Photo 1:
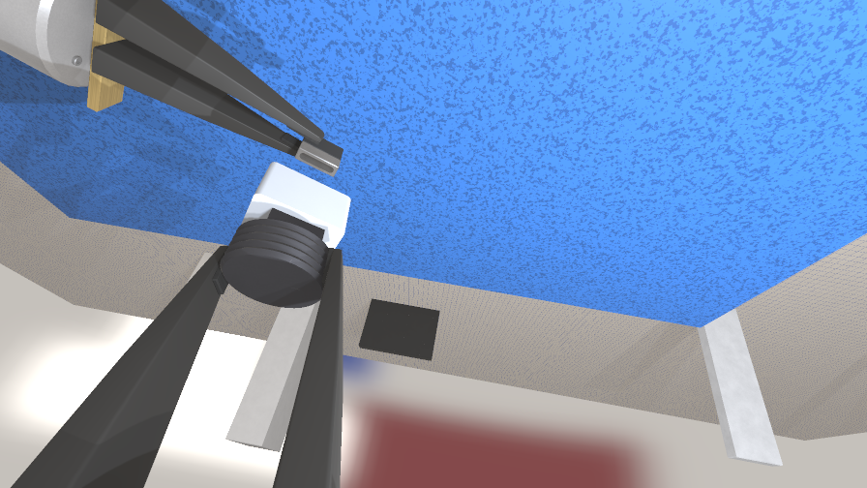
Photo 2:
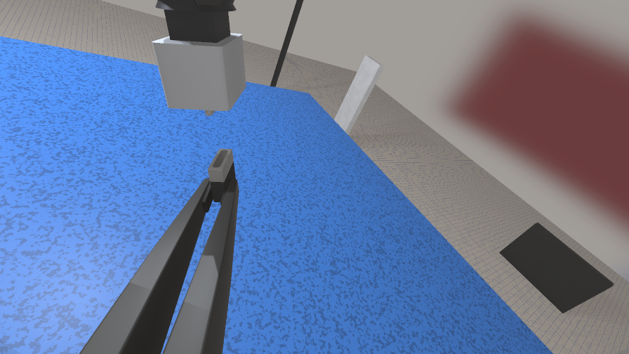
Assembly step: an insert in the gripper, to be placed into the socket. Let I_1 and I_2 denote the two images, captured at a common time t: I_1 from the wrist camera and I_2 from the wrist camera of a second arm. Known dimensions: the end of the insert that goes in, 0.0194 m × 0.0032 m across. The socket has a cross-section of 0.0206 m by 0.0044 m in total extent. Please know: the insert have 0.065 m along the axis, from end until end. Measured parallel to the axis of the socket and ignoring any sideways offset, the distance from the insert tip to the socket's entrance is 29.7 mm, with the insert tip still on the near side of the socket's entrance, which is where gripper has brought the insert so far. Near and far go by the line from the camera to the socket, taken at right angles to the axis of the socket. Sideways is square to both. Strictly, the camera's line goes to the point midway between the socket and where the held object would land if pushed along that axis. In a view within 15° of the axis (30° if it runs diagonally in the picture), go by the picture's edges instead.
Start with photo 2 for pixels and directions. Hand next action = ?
It's lined up and straight, so slide it straight in.
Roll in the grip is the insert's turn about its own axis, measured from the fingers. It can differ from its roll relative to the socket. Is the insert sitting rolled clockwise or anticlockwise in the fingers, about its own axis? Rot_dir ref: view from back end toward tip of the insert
clockwise
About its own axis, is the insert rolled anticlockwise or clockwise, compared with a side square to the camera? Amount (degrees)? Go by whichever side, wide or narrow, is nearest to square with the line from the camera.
19° clockwise
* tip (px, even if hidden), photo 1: [306, 191]
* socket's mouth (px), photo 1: [316, 163]
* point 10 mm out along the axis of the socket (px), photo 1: [313, 172]
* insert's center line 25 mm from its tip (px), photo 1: [296, 221]
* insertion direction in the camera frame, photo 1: [-0.05, -0.66, 0.75]
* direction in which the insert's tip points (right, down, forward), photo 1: [-0.05, -0.67, 0.74]
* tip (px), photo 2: [213, 109]
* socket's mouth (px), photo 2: [220, 158]
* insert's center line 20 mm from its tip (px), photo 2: [207, 69]
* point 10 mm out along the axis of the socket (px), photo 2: [218, 142]
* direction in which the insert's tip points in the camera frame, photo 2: [-0.06, 0.83, 0.55]
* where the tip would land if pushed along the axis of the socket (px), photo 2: [220, 158]
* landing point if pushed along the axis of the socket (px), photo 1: [316, 163]
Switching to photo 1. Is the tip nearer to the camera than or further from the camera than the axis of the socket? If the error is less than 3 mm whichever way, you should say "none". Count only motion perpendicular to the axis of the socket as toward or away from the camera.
none
